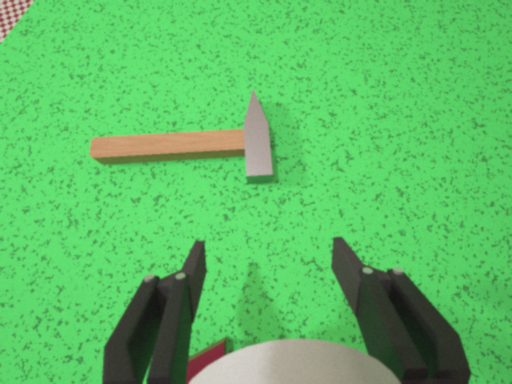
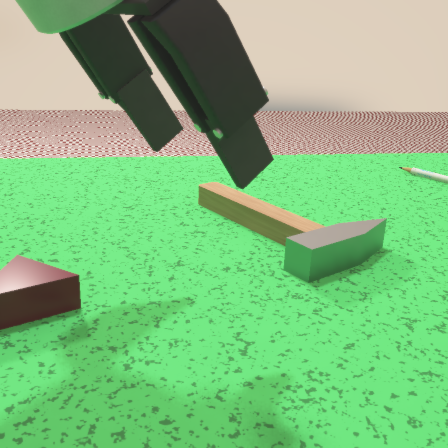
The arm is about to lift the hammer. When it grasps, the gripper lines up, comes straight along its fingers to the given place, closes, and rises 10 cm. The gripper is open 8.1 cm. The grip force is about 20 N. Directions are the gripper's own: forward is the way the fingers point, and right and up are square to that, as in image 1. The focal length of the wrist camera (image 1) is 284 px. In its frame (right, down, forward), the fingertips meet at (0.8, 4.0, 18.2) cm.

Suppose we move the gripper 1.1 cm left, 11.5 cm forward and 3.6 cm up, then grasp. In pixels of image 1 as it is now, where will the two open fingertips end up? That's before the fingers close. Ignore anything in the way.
(208, 161) and (291, 160)

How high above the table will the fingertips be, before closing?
2.2 cm

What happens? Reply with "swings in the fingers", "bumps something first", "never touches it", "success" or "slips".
success

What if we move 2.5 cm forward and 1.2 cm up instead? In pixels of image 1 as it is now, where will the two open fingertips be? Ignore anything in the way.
(209, 222) and (323, 219)

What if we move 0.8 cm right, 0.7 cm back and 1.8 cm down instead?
(218, 287) and (344, 283)

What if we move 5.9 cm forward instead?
(216, 218) and (312, 215)

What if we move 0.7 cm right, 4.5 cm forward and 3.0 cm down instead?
(225, 259) and (323, 256)

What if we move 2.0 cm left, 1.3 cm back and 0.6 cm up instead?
(167, 260) and (304, 256)

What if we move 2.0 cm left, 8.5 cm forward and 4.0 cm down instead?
(200, 245) and (284, 243)

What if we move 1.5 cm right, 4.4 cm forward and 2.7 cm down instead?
(234, 255) and (332, 253)

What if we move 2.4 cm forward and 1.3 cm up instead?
(209, 221) and (324, 218)
